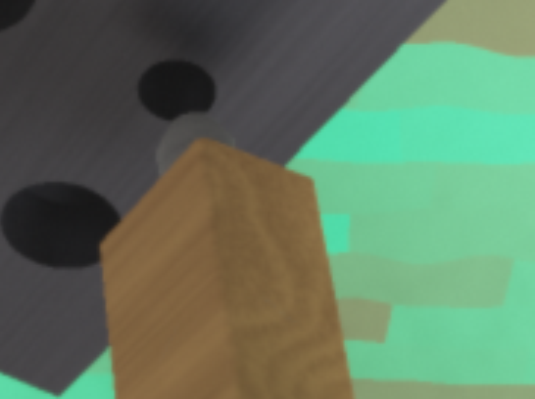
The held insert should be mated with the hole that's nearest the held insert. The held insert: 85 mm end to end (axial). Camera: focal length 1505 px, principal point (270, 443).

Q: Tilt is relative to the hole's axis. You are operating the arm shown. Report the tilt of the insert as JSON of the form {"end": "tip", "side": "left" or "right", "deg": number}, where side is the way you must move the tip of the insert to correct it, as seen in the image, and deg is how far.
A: {"end": "tip", "side": "right", "deg": 8}
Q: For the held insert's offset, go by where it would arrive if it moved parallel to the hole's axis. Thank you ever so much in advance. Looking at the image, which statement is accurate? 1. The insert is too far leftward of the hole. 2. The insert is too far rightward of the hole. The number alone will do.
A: 2
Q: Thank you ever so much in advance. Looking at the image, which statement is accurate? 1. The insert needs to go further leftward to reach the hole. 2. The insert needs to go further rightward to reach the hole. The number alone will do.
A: 1
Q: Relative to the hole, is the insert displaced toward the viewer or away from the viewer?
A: Toward the viewer
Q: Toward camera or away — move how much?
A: 1 mm away from the camera.
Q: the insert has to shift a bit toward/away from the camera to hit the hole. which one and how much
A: away, 1 mm
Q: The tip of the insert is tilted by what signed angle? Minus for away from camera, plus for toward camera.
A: +7°
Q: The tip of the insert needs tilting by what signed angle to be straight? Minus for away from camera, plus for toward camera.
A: -7°
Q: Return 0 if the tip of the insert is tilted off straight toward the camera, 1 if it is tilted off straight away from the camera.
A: 0
